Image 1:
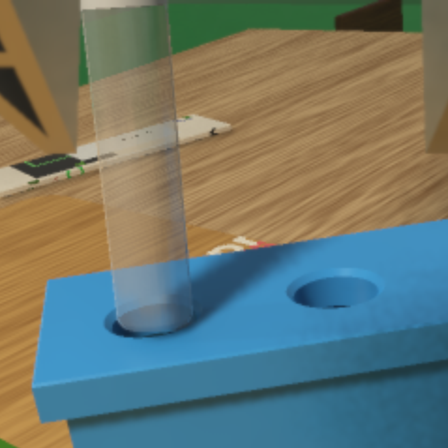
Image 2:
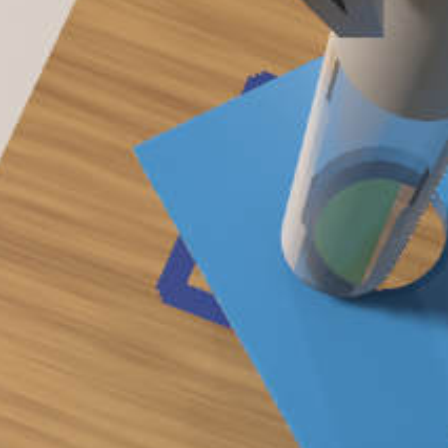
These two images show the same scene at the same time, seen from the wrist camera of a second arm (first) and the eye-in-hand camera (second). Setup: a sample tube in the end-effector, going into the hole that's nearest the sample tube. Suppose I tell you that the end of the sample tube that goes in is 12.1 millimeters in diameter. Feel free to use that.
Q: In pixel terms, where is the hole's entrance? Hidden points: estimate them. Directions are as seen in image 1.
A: (153, 315)
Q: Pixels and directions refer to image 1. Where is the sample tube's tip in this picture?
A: (155, 321)
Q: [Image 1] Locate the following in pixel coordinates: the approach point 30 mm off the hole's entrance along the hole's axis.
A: (119, 129)
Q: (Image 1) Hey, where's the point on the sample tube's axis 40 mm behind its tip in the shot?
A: (128, 49)
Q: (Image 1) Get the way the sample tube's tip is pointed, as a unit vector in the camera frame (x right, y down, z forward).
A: [0.06, 0.91, 0.41]
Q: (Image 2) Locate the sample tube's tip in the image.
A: (340, 242)
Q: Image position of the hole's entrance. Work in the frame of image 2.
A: (379, 220)
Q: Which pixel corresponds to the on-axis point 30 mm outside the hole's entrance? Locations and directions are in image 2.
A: (378, 99)
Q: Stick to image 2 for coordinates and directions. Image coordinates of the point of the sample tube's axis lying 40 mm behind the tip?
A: (406, 72)
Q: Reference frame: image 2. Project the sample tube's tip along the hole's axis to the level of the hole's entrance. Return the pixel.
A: (340, 245)
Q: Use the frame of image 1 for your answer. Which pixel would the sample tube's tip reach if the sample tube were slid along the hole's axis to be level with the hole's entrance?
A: (156, 327)
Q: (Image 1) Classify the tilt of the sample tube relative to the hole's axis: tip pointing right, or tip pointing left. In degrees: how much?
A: left, 4.4°
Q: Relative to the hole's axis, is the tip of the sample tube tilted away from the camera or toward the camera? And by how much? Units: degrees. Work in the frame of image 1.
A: toward, 7.7°
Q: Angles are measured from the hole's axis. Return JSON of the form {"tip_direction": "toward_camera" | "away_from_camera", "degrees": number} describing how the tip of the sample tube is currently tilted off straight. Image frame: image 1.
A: {"tip_direction": "toward_camera", "degrees": 7.7}
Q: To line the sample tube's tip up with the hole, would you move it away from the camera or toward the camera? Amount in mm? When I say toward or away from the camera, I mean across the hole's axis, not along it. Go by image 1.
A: away, 4.8 mm
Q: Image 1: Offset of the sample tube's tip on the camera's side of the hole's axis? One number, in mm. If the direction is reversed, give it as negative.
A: +4.8
